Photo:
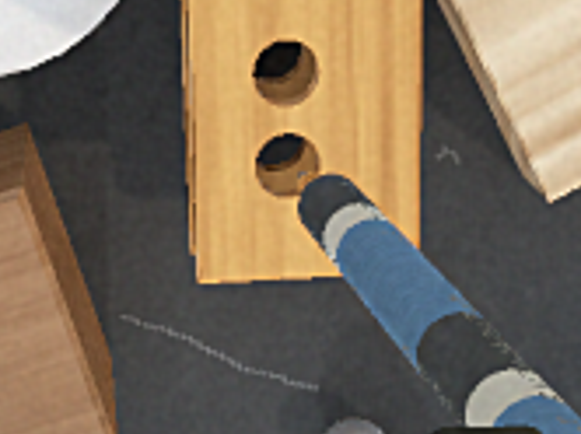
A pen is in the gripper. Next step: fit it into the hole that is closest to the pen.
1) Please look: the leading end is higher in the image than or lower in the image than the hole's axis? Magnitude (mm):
higher, 3 mm
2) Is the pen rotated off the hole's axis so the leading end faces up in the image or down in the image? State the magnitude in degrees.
0°
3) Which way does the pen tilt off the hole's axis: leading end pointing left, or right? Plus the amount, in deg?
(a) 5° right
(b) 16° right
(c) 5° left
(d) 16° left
c
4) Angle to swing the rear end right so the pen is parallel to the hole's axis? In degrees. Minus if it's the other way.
-5
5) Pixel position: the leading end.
[301, 173]
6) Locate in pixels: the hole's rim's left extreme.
[254, 166]
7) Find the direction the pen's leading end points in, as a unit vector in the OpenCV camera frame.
[-0.13, -0.39, 0.91]
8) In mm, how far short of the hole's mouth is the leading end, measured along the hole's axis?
Unclear from nearly end-on: probably 6 to 35 mm. A look from the side would help.
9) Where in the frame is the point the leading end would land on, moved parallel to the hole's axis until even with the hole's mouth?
[288, 148]
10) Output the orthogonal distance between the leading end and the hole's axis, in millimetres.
3 mm
